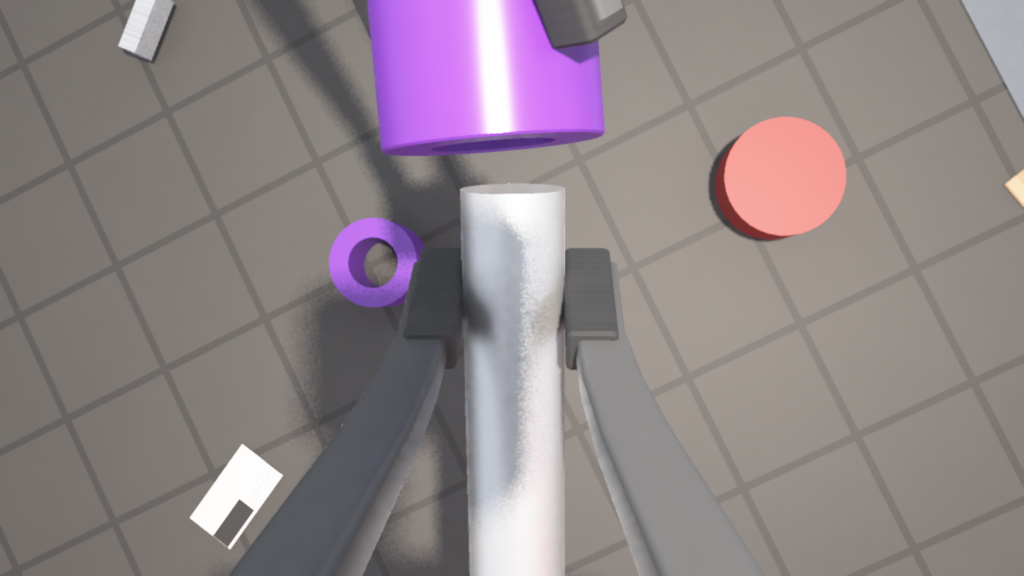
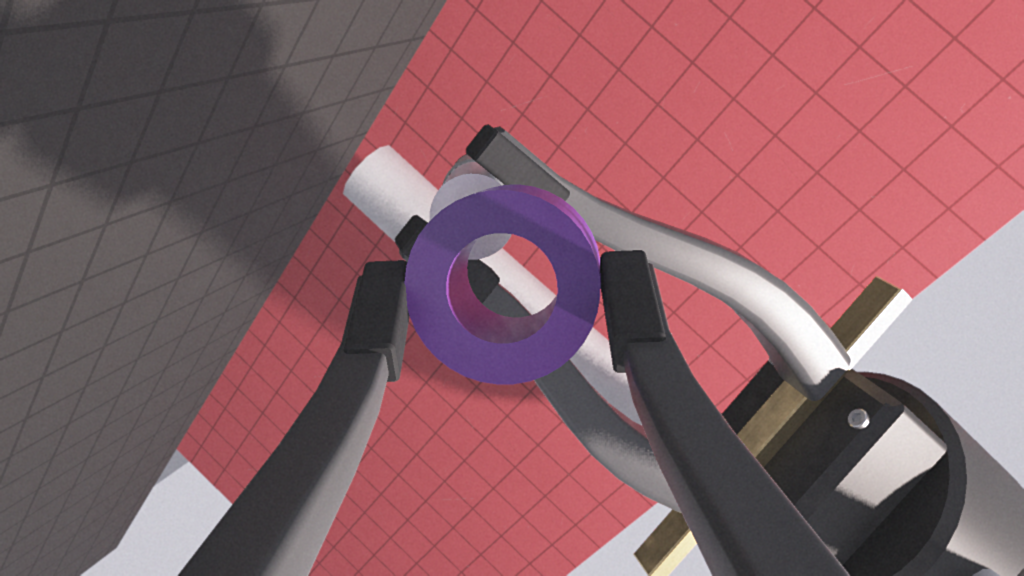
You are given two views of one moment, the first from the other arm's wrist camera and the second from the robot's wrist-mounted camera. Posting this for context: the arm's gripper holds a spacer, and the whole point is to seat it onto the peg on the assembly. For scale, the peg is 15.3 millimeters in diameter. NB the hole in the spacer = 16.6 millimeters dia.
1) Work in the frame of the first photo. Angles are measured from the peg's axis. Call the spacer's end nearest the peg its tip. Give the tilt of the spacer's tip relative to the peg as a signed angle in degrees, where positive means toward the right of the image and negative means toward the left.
+4°
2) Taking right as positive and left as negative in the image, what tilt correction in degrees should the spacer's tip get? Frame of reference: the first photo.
-4°
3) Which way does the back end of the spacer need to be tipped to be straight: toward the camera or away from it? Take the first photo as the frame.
The back end needs to be tipped toward the camera.
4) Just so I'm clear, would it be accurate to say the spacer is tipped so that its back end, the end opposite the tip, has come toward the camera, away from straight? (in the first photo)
No
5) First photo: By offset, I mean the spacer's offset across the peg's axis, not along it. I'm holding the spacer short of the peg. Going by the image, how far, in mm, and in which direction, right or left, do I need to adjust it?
2.5 mm, right
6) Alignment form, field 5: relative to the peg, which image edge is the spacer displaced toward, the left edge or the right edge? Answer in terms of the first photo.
Left edge
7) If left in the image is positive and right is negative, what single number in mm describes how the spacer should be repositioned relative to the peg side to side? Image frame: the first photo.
-2.5 mm
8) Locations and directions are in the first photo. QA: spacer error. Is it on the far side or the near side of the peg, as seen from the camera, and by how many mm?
Near side, 10.9 mm
